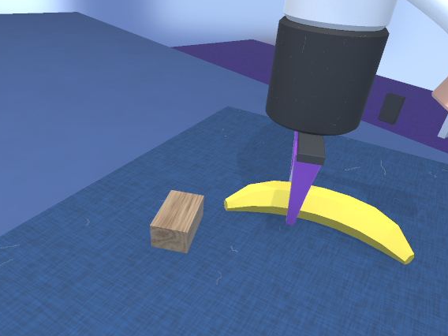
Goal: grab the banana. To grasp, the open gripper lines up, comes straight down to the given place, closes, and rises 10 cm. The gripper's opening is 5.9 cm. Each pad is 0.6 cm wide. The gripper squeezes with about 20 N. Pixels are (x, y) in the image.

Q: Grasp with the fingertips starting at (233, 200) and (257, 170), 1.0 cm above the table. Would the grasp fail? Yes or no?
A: Yes
